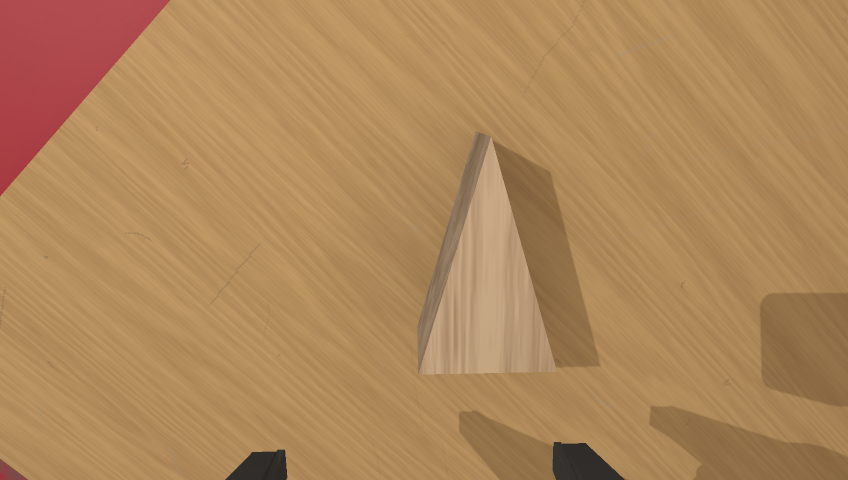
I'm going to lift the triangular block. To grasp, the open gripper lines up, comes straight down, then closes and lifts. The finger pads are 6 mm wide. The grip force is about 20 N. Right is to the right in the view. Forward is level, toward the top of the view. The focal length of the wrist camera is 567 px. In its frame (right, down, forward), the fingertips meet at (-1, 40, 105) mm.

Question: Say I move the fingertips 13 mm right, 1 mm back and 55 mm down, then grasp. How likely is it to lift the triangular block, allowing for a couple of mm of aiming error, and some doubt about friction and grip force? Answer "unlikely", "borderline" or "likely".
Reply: borderline

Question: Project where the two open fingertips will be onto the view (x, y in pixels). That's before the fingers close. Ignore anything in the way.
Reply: (377, 347) and (553, 342)

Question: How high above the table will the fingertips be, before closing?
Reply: 11 mm

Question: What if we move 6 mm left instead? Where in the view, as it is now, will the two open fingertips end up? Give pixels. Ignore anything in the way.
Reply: (255, 463) and (521, 455)

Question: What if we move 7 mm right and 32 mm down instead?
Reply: (346, 378) and (551, 373)
